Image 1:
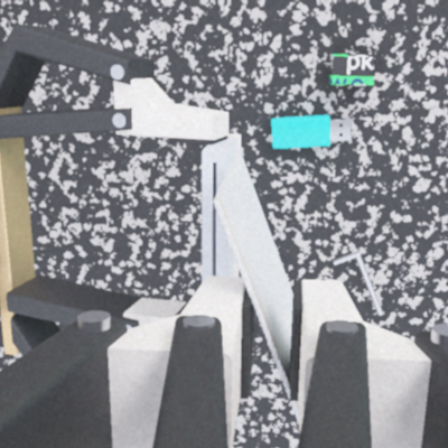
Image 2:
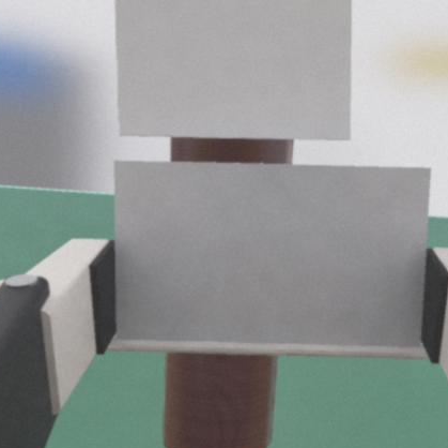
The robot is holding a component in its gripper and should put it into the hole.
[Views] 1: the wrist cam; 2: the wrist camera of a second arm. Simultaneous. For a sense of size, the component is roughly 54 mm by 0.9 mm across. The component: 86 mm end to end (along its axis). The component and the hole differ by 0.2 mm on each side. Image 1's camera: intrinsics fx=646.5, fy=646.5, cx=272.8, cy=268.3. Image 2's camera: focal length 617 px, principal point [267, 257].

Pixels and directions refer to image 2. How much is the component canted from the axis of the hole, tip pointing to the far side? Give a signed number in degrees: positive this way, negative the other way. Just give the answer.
-1.8
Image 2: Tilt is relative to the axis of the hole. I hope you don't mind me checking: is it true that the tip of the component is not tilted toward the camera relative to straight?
No
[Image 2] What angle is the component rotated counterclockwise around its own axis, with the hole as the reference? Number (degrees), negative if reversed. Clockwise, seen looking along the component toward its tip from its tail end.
21.5
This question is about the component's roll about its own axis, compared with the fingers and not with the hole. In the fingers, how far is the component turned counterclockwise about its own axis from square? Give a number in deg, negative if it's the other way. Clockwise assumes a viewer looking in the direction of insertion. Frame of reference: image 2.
21.5
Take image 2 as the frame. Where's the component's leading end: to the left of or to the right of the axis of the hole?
left
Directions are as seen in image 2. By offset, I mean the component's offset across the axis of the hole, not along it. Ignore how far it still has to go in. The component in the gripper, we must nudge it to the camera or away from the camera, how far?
To the camera, 17 mm.
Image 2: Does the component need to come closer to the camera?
Yes.
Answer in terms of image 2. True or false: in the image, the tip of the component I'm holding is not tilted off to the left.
True
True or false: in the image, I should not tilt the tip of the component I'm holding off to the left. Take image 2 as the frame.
False
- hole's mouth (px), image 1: [214, 249]
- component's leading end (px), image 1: [269, 233]
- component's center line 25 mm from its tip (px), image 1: [269, 255]
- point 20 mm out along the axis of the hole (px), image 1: [206, 268]
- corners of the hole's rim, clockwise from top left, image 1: [212, 166], [216, 166], [215, 325], [212, 325]
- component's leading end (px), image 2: [242, 138]
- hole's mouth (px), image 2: [272, 163]
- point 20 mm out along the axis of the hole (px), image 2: [274, 58]
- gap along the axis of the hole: 5 mm
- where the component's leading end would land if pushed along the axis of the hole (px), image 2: [241, 163]
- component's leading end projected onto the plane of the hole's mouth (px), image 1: [269, 229]
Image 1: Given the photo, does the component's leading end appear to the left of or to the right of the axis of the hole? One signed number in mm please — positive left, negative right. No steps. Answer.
-15
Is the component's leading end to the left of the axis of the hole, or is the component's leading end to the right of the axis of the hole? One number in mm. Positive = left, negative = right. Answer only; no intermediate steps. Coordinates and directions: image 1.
-15
